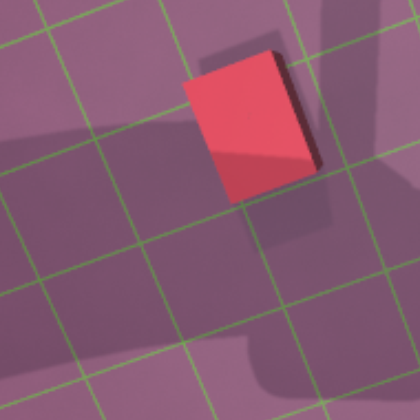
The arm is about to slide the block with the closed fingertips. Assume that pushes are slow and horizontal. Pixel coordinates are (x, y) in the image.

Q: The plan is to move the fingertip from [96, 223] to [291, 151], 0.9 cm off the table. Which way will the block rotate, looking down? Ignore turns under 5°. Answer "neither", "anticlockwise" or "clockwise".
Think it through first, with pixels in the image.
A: In the image, it goes mostly right.
The center of mass is at [257, 126].
The push's line passes below the center of mass.
Pushing right, below the center of mass, turns it counterclockwise.
Answer: anticlockwise
